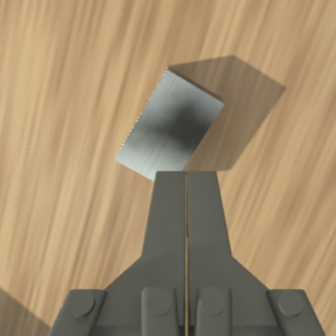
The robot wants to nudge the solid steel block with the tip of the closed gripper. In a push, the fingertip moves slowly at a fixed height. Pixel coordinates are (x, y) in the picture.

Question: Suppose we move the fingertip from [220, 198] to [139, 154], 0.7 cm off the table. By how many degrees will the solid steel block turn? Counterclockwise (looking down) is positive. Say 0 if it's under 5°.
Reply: -47
